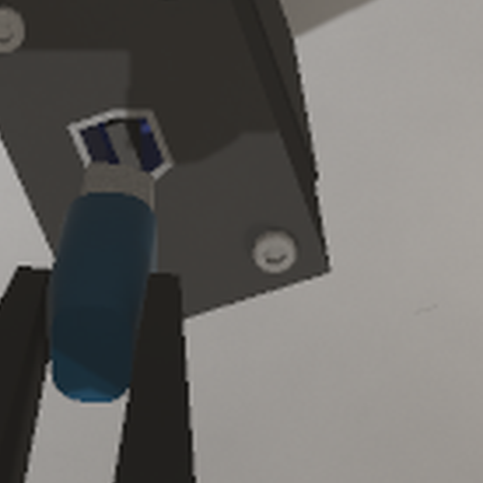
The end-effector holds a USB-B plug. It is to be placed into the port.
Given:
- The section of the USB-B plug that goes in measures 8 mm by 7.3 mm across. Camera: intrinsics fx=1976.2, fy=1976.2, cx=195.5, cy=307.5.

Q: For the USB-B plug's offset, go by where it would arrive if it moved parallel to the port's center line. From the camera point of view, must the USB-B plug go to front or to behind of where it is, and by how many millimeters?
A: To behind, 1.5 mm
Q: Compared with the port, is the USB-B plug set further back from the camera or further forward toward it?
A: Further forward
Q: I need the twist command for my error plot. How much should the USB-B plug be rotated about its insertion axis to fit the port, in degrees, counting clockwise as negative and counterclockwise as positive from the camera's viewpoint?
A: 20.9°
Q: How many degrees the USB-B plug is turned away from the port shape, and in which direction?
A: 20.9° clockwise
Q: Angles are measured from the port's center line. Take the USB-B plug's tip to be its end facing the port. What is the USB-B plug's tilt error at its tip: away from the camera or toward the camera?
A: The tip is off by 1.8° toward the camera.
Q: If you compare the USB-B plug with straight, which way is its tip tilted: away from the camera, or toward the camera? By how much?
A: Toward the camera, 1.8 degrees
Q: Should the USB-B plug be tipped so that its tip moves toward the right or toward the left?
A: Its tip should move toward the left.
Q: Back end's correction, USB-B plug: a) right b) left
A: a
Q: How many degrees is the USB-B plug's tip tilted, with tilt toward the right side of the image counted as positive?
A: 4.7°
